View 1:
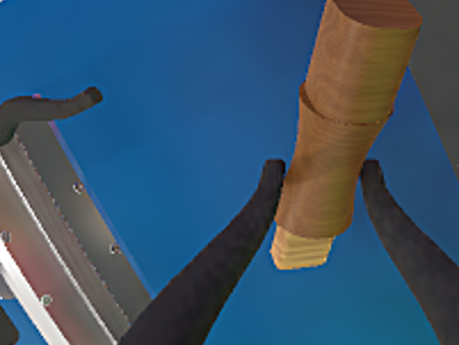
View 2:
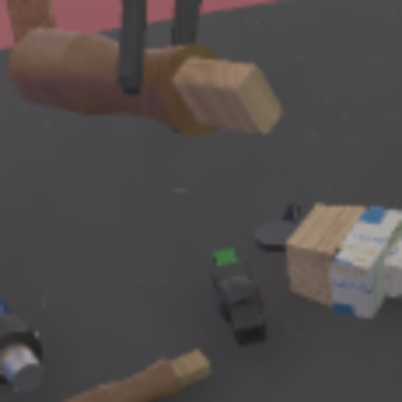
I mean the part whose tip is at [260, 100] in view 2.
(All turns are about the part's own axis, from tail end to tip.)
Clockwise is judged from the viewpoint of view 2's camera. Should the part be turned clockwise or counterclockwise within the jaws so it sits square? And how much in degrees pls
Counterclockwise, 20°

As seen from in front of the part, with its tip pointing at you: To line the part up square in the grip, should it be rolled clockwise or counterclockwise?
Counterclockwise
